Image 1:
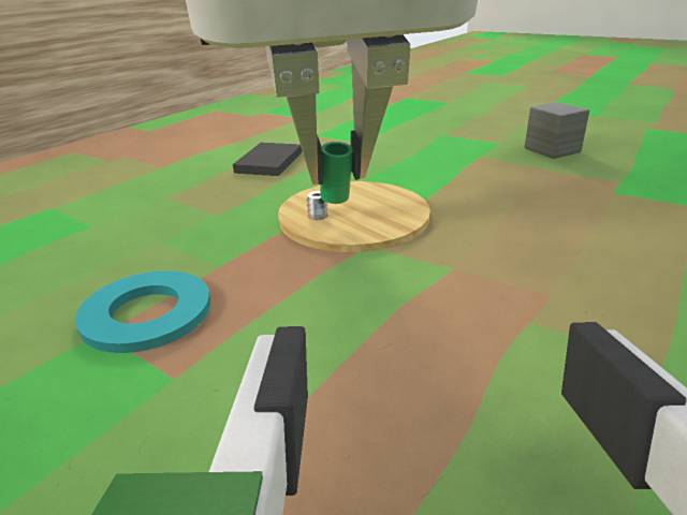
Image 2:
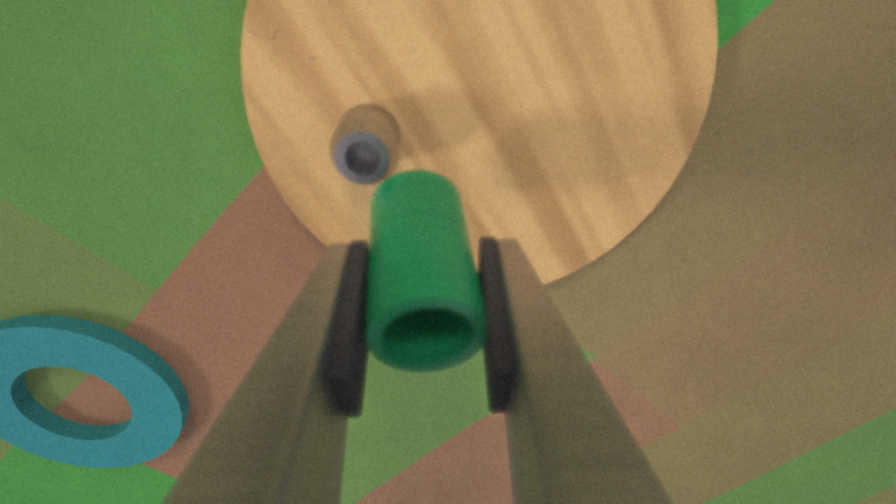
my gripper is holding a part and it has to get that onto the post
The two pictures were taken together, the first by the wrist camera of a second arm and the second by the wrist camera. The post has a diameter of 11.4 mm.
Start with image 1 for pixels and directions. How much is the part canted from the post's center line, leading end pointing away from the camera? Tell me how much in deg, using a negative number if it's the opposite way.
11
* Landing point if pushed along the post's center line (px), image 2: (416, 203)
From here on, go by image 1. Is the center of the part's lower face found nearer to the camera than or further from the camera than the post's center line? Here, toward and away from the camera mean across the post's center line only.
Nearer
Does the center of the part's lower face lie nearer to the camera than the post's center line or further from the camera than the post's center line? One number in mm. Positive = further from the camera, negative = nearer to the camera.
-6.9
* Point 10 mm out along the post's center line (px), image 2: (355, 183)
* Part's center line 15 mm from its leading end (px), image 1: (336, 170)
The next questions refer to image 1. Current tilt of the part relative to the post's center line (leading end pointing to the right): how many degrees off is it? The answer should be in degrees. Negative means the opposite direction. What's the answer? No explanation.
-4
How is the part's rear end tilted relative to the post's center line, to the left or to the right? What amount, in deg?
4° right
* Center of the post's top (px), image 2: (362, 158)
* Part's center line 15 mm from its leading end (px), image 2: (422, 271)
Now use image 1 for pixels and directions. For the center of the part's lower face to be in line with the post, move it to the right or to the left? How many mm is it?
9.3 mm left
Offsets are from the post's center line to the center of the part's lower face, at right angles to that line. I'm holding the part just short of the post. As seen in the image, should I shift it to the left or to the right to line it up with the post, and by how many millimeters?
To the left, 9.3 mm
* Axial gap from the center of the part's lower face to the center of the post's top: 1.7 mm
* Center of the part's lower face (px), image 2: (416, 207)
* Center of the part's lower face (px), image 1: (334, 195)
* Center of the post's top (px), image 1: (316, 194)
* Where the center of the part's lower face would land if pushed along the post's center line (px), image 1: (334, 199)
